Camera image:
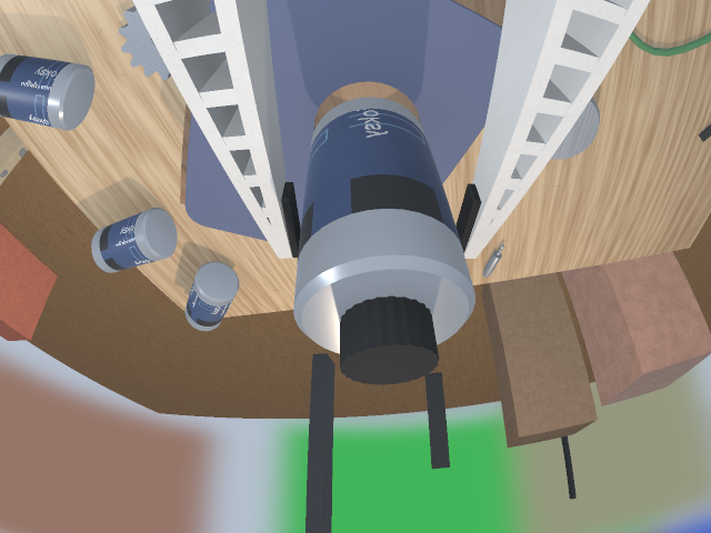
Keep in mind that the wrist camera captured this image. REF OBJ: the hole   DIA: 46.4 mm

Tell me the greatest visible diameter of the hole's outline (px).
106 px

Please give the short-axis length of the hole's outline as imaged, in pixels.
88 px

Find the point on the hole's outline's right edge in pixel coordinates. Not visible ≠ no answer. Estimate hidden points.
[420, 128]

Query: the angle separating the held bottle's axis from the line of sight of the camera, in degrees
32°

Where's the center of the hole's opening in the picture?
[367, 129]

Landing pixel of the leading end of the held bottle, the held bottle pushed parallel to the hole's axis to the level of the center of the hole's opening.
[367, 125]

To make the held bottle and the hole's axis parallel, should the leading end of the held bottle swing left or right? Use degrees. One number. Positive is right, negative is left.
+2

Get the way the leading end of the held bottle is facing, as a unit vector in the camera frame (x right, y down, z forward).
[-0.03, -0.77, 0.64]

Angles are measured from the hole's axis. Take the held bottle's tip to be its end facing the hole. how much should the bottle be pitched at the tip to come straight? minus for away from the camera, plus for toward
+3°

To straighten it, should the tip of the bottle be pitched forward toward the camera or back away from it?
The tip should be pitched forward toward the camera.

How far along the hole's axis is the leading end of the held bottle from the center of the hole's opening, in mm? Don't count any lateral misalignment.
16 mm

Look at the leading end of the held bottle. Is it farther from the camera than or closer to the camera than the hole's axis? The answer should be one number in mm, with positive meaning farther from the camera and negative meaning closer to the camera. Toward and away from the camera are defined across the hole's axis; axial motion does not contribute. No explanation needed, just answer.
-2

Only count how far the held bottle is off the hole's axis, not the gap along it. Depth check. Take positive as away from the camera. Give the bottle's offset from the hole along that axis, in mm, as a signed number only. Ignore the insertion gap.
-2

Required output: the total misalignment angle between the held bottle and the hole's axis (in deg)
3°
